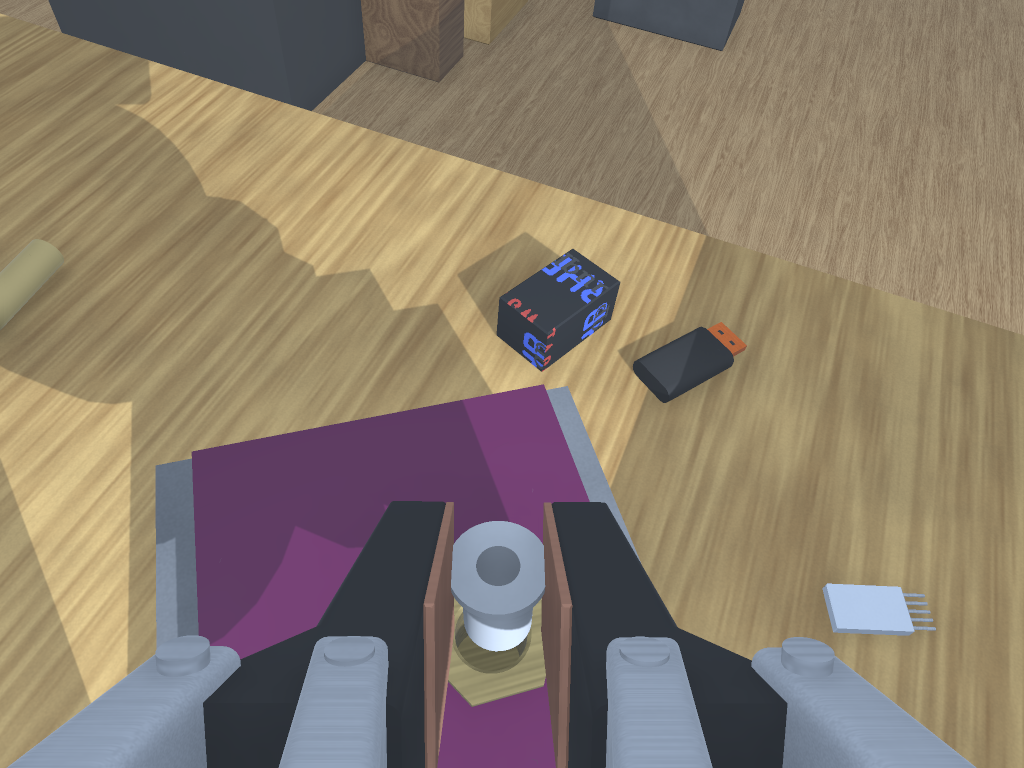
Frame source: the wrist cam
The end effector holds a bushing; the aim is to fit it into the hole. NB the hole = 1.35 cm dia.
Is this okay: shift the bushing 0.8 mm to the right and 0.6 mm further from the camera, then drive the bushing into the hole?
Not yet. That move goes the wrong way. Tilt the bushing's top 3° to the right and 4° nearer to the camera, pivoting on its tip. Move the bushing 0.8 mm to the left and 0.6 mm further from the camera. Then slide it straight in.
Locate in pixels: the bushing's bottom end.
(497, 617)
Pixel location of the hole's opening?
(491, 632)
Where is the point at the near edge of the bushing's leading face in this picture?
(493, 650)
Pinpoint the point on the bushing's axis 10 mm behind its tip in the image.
(498, 591)
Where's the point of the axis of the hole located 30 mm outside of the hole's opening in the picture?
(500, 564)
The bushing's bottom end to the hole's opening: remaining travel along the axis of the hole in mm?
9.4 mm
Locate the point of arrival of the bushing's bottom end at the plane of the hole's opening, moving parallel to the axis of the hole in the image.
(495, 636)
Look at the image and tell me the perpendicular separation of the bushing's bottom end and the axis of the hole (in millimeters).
1.0
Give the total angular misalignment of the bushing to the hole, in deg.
5
